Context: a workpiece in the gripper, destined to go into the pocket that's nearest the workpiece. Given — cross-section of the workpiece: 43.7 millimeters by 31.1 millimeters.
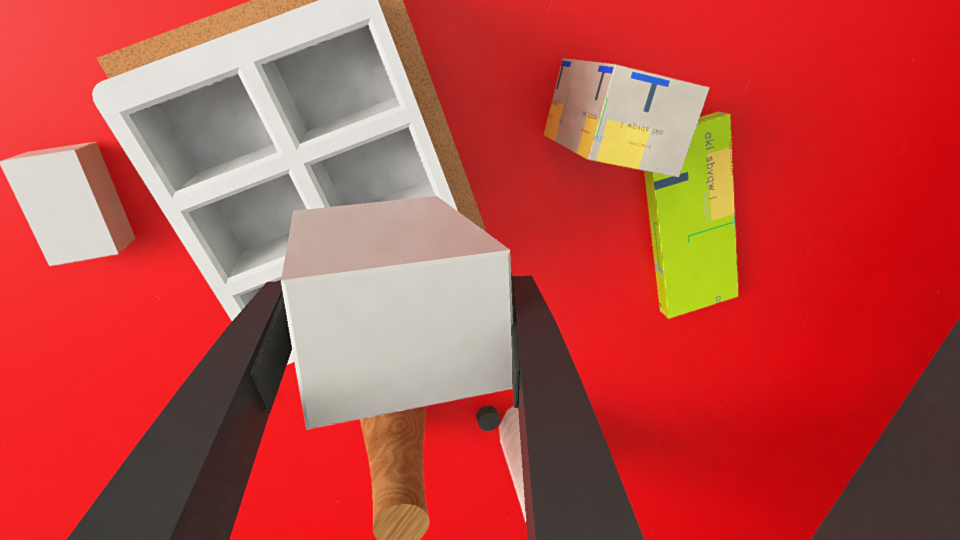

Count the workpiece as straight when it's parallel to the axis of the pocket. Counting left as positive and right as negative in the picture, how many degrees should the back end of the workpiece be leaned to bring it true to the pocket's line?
5.4°
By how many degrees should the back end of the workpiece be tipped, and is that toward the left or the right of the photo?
5.4°, toward the left.
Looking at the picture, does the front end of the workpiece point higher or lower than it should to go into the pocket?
lower
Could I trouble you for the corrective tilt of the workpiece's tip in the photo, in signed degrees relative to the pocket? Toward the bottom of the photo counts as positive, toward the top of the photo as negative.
-6.0°
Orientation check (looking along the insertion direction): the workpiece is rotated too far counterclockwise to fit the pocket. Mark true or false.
False
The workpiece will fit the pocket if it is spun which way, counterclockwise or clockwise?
counterclockwise
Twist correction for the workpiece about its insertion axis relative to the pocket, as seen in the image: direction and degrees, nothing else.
counterclockwise 17.3°
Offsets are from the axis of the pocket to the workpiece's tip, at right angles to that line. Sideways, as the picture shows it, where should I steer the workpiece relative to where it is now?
Further right
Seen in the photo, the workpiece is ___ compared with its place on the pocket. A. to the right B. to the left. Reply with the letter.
B
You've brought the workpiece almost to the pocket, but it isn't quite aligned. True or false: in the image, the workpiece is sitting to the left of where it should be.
True
